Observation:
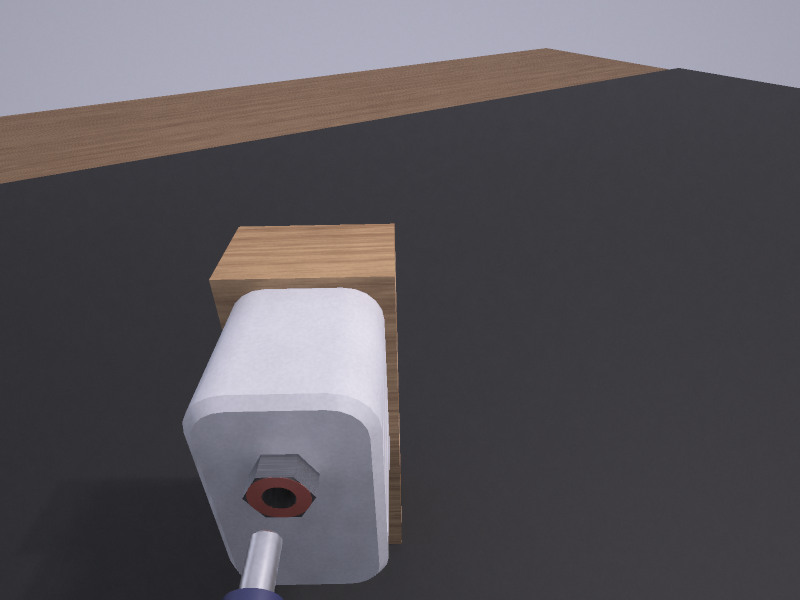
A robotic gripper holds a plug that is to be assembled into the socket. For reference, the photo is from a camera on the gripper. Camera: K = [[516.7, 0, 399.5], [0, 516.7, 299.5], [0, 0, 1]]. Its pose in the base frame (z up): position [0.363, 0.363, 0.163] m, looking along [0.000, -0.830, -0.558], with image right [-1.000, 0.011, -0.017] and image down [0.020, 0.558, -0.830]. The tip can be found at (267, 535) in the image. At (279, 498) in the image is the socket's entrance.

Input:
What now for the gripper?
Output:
Move the plug 1 mm to the right and 2 mm nearer to the camera. Then slide it straight in.
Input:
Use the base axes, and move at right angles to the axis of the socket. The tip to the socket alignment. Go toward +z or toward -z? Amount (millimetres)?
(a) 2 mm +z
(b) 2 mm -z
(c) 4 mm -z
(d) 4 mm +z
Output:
a
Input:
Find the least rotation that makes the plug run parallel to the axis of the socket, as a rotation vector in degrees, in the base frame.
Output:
[0, 0, -1]
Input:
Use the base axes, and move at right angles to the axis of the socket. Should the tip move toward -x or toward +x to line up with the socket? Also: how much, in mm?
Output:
-x, 1 mm
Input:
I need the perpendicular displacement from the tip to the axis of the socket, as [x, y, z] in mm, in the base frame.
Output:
[-1.2, 0.0, 1.6]
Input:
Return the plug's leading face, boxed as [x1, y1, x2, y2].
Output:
[255, 529, 278, 542]
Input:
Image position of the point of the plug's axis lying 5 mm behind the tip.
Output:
(261, 564)
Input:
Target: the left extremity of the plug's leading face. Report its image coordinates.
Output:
(255, 534)
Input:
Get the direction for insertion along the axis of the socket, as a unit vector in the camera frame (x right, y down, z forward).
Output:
[-0.01, -0.56, 0.83]
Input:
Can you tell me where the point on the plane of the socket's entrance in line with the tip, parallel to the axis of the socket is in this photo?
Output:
(274, 503)
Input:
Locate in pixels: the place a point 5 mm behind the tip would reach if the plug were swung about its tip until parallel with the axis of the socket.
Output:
(260, 564)
